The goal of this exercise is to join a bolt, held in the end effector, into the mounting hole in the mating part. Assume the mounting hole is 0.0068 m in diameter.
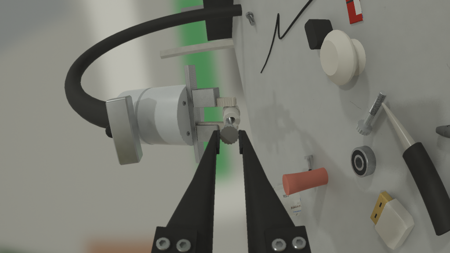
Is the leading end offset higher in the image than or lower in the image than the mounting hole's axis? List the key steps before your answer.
Leading end at (228, 120), mounting hole at (231, 120)
Gap along the axis ≈ 11.0 mm
Pushed straight in, it lands at (228, 117)
Its miss has a component of 2.9 px up in the image
Scale that way ≈ 1.0 px/mm
Offset = 2.9 / 1.0 = 2.9 mm
Answer: higher

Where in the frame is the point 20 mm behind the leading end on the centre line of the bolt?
(229, 126)

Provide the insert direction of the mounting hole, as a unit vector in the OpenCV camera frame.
[0.00, -0.29, 0.96]

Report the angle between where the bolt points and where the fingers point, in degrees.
18

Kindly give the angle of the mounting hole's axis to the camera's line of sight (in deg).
15
